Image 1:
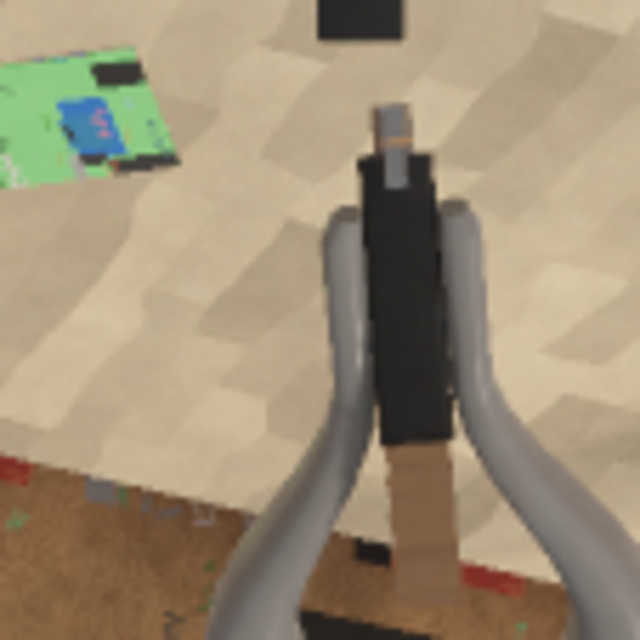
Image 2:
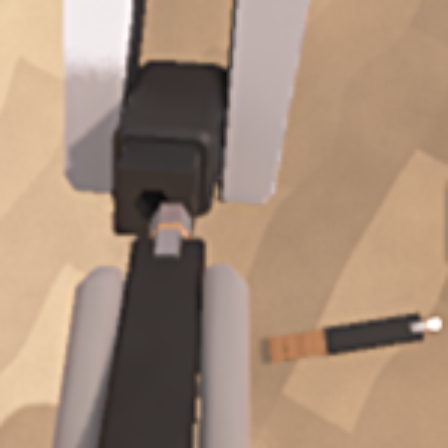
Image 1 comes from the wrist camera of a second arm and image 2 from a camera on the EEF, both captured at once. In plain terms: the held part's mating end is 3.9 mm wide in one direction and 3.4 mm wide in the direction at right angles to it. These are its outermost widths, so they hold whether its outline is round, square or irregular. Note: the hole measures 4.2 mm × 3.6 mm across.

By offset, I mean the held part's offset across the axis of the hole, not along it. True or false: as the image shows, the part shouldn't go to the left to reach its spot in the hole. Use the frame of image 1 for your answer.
False
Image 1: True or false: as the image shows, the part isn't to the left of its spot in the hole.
True
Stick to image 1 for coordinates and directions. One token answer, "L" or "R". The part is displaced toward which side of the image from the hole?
R
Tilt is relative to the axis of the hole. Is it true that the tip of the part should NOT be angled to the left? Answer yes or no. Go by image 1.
yes
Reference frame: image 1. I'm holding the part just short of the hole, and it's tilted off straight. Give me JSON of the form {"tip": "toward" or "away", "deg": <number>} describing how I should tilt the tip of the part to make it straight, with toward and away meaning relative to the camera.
{"tip": "away", "deg": 3}
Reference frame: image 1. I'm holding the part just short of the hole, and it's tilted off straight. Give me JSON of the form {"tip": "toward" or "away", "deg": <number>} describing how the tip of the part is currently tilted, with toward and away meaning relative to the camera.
{"tip": "toward", "deg": 3}
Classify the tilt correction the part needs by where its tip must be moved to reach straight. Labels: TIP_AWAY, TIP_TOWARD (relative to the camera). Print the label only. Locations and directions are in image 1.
TIP_AWAY
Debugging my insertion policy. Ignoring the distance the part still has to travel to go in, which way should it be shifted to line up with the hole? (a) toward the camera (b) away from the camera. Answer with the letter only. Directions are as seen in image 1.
b
